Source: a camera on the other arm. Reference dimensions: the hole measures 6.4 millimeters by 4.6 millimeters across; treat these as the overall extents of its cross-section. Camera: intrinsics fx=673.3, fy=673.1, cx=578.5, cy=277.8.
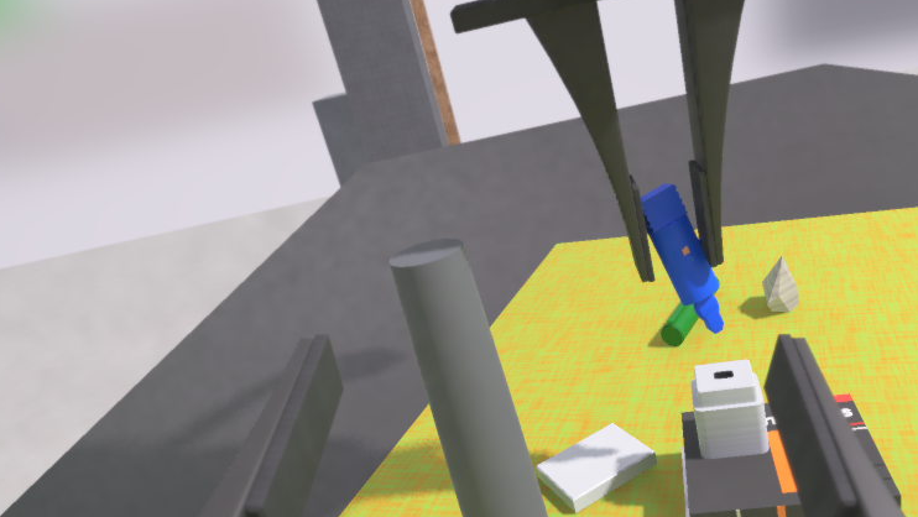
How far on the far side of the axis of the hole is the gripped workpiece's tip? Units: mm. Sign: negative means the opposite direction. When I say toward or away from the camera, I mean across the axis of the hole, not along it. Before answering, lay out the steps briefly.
Leading end at (718, 331), hole at (723, 374)
Gap along the axis ≈ 12.1 mm
Pushed straight in, it lands at (722, 359)
Its miss has a component of 14.9 px to the far side
Scale that way ≈ 1.42 px/mm
Offset = 14.9 / 1.42 = 10.5 mm
=> 10.5
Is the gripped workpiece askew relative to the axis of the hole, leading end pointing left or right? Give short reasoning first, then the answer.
Leading end at (718, 331)
50 mm back along its center line: (661, 210)
If it were straight, that would be at (699, 199)
The difference has a component of 40.0 px left
At about 2.99 px/mm, that's 40.0 / 2.99 = 13.4 mm
Its top leans asin(13.4 / 50) = 16° that way, so its leading end points right
=> Right
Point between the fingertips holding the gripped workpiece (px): (678, 266)
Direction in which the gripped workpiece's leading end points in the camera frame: [0.45, 0.85, 0.29]
